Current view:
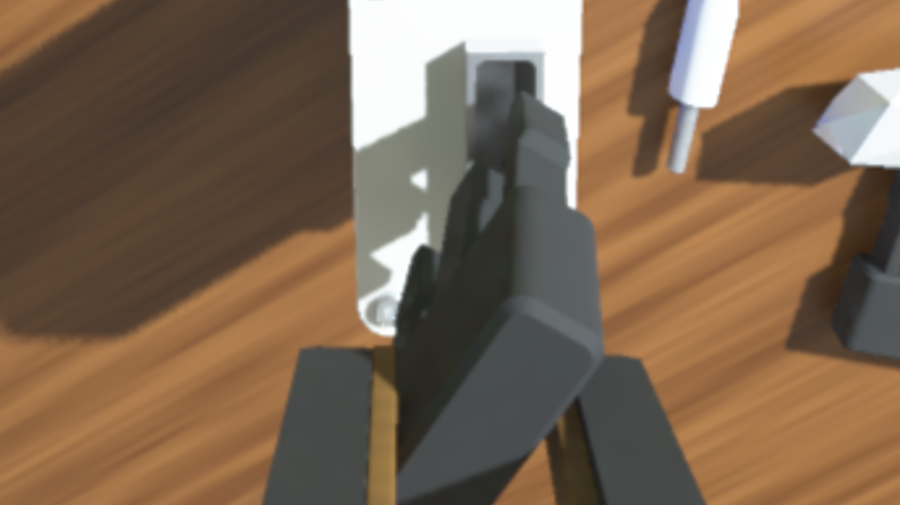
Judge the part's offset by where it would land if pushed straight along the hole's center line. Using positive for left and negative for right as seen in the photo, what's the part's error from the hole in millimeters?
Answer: +2.9 mm

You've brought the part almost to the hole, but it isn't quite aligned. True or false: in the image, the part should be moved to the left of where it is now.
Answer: False

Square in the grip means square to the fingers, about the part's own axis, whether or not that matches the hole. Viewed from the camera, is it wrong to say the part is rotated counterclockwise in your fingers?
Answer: Yes

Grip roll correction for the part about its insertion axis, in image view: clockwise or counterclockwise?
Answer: counterclockwise

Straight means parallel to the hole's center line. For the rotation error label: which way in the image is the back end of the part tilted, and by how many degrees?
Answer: Left, 7°

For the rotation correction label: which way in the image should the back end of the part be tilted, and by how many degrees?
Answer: Right, 7°

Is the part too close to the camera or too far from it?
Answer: Too close

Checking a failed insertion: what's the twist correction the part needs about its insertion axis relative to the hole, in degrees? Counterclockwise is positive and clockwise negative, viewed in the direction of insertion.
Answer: 30°
